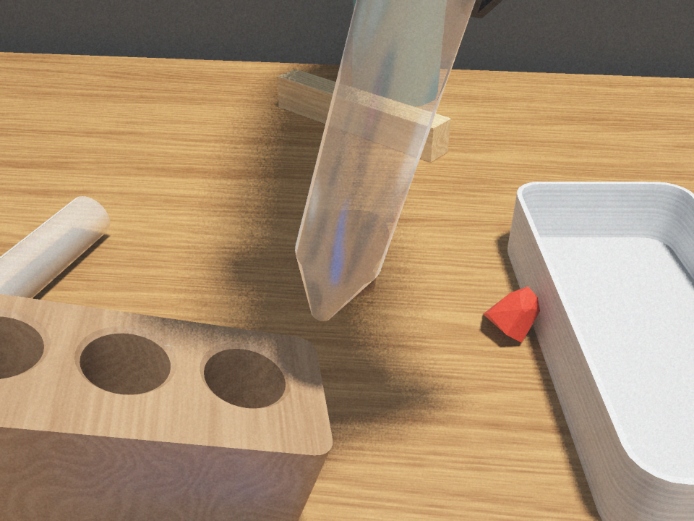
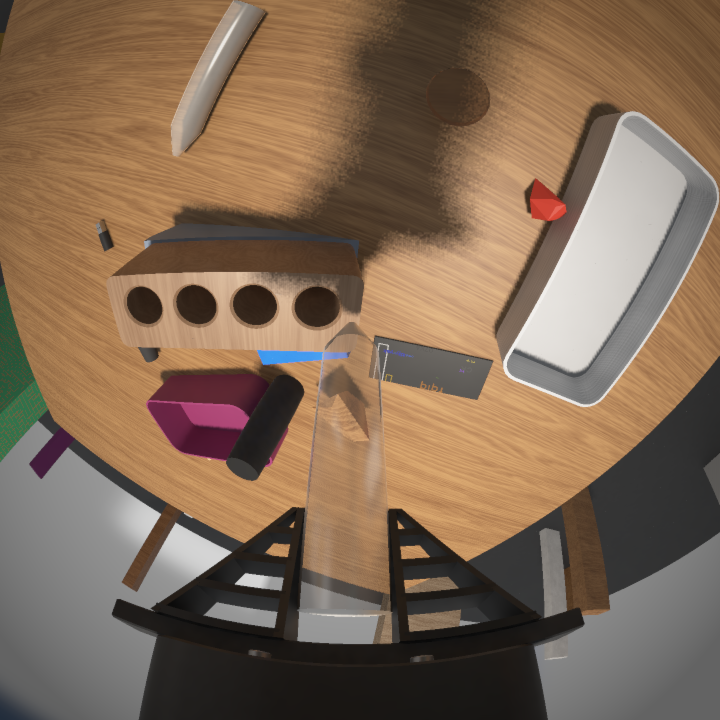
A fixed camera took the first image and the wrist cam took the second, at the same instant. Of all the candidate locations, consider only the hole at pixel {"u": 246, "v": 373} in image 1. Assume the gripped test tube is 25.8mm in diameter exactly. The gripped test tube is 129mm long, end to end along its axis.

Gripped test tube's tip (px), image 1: (321, 313)
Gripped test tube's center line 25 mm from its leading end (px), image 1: (339, 251)
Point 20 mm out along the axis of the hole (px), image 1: (262, 326)
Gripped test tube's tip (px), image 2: (351, 326)
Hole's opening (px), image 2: (317, 308)
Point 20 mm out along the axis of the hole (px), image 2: (316, 326)
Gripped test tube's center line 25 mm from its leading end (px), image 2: (350, 359)
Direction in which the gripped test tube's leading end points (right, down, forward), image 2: [0.00, -0.66, 0.75]
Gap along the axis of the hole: 25.2 mm
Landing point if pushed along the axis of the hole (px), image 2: (348, 304)
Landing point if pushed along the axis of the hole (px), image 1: (298, 372)

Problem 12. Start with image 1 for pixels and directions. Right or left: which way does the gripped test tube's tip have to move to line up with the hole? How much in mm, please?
15.8 mm left

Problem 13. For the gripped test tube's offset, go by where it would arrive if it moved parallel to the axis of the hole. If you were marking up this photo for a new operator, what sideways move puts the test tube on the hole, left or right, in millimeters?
Left, 15.8 mm

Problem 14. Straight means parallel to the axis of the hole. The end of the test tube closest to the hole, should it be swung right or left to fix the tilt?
It should be swung left.

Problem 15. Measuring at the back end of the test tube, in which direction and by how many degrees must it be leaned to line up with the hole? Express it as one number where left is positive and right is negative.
-4°

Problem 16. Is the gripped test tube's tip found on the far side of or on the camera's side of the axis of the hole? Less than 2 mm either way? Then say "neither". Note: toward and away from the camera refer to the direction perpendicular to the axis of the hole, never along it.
Far side

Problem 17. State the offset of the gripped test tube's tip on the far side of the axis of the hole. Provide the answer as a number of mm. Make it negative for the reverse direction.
+8.9

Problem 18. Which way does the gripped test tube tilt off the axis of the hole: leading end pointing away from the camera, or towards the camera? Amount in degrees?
6° away

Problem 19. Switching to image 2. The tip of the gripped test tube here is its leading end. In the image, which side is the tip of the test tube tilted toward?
Right

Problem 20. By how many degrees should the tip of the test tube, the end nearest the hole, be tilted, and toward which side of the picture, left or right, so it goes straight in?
6° to the left
